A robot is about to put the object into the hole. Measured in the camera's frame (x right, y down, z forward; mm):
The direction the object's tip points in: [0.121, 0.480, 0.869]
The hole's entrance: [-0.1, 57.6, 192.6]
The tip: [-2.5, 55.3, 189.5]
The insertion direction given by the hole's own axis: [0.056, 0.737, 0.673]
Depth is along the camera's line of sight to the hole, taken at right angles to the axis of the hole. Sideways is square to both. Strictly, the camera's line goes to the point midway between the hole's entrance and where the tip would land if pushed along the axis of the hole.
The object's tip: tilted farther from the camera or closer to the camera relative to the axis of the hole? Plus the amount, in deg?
18° farther

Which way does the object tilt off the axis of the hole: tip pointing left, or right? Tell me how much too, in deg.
6° right

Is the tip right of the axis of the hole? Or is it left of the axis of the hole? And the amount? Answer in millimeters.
2 mm left

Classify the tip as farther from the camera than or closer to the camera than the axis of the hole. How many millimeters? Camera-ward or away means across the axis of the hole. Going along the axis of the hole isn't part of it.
0 mm
